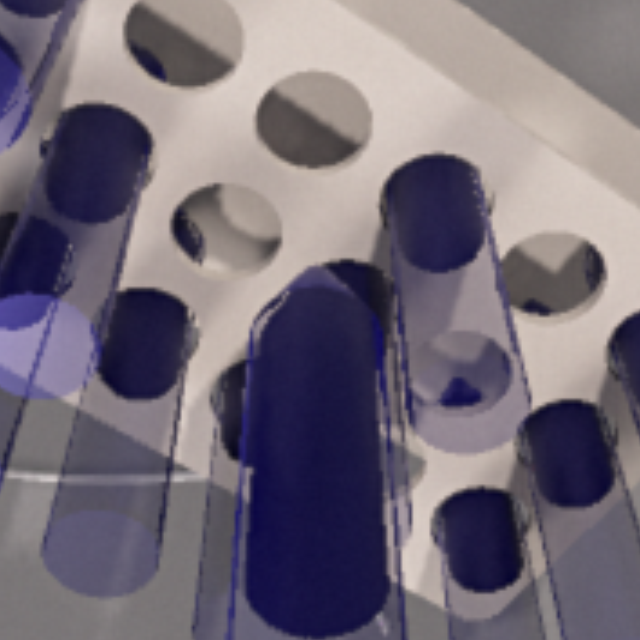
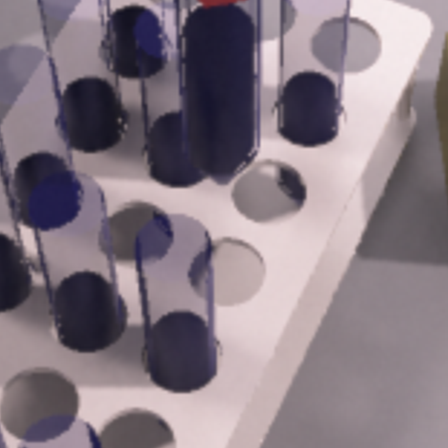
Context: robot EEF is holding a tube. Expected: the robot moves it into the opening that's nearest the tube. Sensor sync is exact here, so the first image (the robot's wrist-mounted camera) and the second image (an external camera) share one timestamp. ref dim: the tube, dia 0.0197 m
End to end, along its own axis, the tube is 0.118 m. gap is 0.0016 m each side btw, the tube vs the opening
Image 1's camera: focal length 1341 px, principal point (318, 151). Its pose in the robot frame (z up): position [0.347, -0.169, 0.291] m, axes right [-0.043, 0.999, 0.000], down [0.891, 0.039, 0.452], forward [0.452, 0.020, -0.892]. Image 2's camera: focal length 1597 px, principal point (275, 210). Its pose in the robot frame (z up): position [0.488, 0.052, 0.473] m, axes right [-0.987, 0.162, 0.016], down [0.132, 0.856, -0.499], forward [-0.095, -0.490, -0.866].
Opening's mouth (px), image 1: (313, 124)
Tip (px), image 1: (315, 278)
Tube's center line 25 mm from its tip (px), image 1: (316, 373)
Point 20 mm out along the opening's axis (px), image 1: (313, 172)
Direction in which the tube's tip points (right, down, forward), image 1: [0.00, -0.45, 0.89]
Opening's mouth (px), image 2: (226, 271)
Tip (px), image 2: (222, 177)
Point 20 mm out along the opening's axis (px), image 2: (226, 238)
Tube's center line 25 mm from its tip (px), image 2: (221, 126)
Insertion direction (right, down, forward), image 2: [-0.02, 0.50, 0.87]
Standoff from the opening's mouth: 54 mm
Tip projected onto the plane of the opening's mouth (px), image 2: (224, 273)
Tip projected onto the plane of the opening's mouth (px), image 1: (316, 128)
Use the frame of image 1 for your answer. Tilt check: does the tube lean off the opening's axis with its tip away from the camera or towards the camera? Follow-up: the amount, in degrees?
0 degrees
